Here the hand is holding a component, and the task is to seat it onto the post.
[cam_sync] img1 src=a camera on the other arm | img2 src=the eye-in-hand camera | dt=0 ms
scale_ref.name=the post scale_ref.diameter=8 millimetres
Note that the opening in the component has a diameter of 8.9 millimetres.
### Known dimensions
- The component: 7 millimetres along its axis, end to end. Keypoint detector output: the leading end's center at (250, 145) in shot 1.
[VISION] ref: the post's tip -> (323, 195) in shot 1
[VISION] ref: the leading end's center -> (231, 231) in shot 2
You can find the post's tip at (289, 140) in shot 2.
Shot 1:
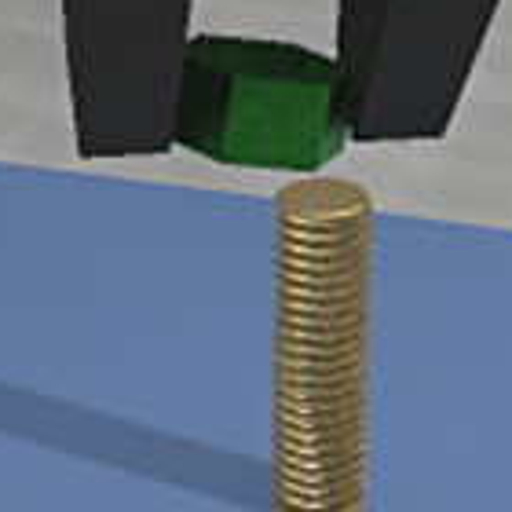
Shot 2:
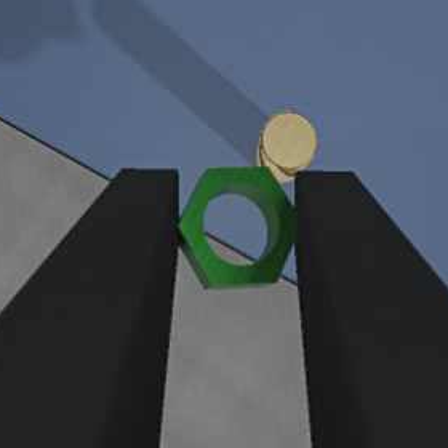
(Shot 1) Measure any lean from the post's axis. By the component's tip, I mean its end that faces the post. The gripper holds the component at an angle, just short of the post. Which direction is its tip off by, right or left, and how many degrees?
Left, 8.8 degrees
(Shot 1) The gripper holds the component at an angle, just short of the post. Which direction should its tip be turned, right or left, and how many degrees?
Right, 8.8 degrees
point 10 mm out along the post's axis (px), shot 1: (325, 79)
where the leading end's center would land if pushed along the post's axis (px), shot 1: (249, 262)
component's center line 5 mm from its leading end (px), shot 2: (238, 226)
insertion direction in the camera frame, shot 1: [0.02, 0.88, 0.47]
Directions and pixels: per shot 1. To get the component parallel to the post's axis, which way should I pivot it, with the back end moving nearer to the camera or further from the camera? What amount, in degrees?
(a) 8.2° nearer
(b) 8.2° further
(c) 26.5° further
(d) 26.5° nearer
a
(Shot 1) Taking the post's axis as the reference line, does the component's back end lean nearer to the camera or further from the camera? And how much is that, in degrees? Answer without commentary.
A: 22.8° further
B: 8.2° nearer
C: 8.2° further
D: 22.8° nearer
C
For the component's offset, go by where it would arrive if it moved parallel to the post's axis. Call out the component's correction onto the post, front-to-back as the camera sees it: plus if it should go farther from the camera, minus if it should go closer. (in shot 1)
+13.0 mm
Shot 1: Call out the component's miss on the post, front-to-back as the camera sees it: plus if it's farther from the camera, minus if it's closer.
-13.0 mm
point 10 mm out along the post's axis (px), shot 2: (293, 131)
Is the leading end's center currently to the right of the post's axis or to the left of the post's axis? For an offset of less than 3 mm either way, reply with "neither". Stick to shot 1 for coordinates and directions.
left
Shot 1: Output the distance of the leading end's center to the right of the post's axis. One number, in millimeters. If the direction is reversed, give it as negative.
-5.8
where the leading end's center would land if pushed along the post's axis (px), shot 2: (232, 232)
